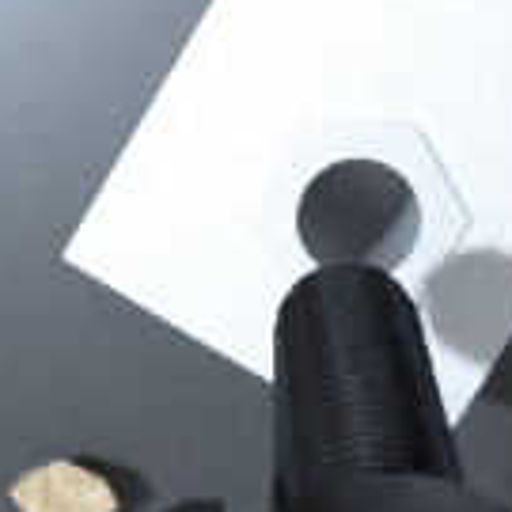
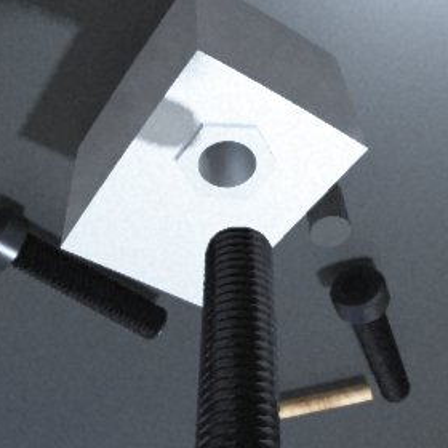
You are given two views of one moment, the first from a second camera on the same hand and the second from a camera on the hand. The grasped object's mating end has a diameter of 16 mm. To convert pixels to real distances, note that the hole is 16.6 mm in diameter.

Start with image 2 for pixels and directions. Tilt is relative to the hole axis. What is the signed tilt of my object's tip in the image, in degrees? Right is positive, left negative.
3°

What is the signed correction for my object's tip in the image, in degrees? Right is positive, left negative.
-3°

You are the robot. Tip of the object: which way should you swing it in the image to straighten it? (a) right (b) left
b

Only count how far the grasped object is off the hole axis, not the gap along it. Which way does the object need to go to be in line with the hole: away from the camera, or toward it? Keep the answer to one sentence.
It needs to go away from the camera.

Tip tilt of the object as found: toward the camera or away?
As found, the tip is tilted 4° away from the camera.

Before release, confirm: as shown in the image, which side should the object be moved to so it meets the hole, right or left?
Left
